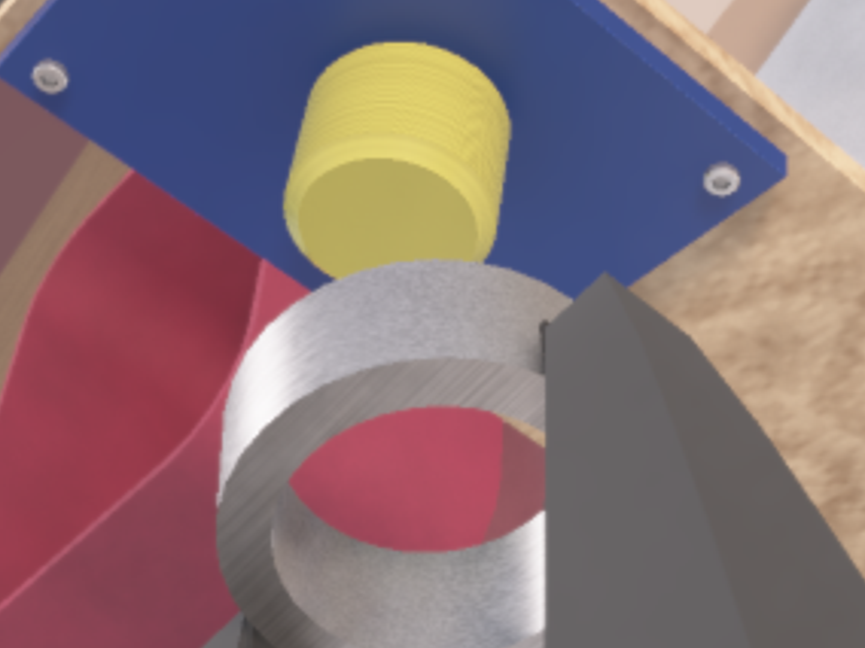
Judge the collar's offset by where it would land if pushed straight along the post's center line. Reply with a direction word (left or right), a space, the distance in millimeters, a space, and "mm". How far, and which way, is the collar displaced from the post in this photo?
right 8.4 mm

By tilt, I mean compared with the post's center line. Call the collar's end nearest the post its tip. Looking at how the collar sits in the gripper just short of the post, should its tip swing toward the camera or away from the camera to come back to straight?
Its tip should swing 12° toward the camera.

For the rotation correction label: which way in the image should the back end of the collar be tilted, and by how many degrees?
Left, 7°

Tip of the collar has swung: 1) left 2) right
1

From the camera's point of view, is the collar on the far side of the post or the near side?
The near side

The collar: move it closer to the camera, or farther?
Farther

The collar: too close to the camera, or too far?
Too close
